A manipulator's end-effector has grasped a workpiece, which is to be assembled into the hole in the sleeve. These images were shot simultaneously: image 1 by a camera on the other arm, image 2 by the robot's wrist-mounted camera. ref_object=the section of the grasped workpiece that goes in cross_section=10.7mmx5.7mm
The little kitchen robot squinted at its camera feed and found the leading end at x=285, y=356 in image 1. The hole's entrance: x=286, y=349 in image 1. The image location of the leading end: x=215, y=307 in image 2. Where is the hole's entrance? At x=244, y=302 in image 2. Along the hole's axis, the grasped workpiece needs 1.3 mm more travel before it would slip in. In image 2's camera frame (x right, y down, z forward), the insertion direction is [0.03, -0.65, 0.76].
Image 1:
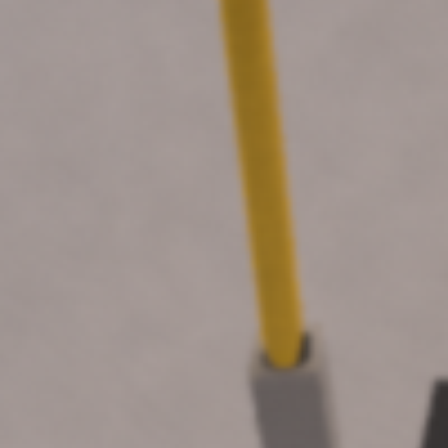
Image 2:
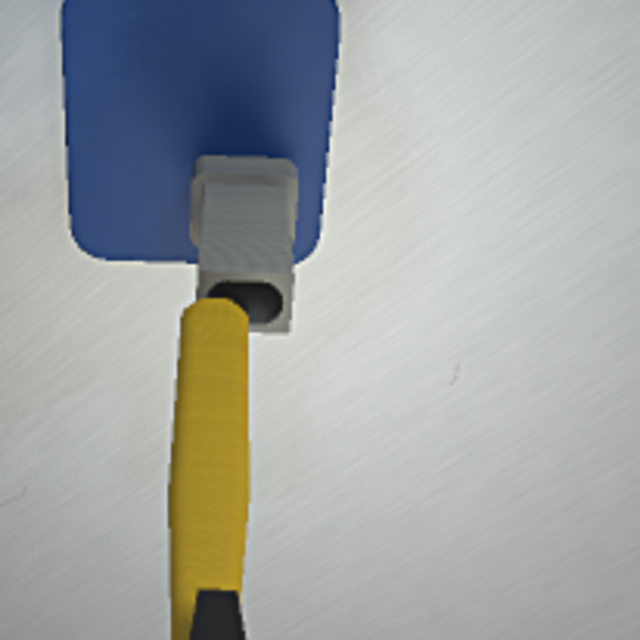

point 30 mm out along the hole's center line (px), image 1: x=254, y=154
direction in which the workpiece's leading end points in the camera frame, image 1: [0.05, 0.81, 0.59]
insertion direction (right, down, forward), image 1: [0.09, 0.80, 0.59]
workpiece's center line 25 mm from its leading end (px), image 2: x=212, y=394
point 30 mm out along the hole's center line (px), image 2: x=245, y=400
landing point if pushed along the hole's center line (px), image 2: x=215, y=303
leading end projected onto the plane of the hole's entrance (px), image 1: x=287, y=364
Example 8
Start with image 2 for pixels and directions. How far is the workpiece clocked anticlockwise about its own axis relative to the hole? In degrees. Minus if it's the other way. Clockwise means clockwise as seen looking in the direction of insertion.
-2
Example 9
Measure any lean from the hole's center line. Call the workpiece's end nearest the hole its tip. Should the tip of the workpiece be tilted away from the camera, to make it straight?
Yes
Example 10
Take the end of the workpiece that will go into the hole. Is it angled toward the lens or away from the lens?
Toward the lens
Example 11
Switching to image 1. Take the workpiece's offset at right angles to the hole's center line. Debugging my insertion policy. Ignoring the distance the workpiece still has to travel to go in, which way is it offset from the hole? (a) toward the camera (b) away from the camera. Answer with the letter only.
a
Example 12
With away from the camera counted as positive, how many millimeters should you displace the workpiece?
5 mm
